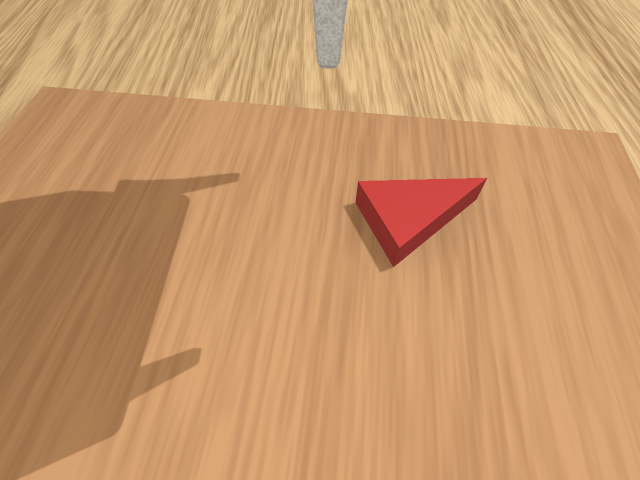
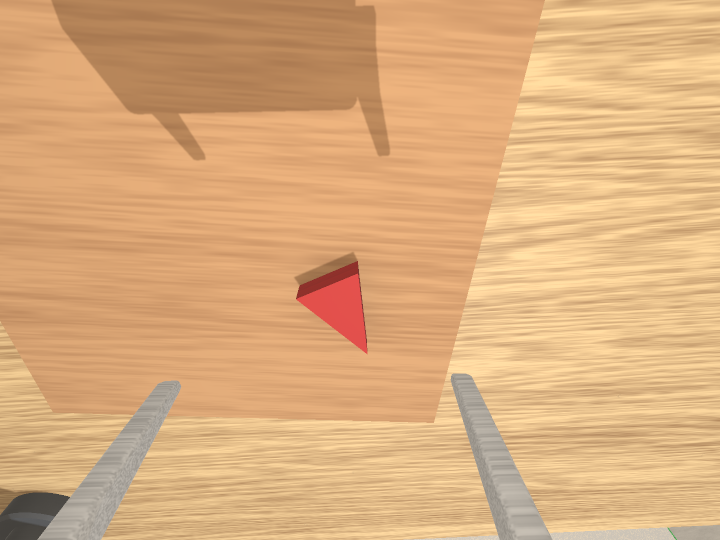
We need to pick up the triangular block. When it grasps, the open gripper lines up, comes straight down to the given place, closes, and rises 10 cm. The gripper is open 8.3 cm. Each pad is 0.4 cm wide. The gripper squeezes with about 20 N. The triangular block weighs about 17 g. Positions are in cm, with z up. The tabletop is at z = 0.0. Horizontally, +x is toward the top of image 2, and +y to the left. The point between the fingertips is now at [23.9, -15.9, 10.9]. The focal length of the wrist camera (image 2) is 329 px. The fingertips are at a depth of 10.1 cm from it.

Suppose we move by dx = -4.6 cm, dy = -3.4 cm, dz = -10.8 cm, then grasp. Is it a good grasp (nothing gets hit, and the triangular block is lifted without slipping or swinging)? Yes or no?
No

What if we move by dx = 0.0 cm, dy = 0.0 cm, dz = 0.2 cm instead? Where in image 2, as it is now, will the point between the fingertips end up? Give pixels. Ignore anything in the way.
[315, 384]

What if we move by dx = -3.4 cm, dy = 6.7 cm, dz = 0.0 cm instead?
[132, 452]

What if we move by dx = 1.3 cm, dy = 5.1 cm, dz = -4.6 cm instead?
[200, 272]

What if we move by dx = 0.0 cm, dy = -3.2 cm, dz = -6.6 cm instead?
[395, 274]

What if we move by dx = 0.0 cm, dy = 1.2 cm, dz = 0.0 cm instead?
[278, 381]

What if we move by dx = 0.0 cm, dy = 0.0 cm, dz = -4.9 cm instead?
[327, 293]

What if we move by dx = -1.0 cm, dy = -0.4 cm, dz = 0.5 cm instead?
[328, 417]

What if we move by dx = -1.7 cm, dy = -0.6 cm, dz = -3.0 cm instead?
[339, 353]
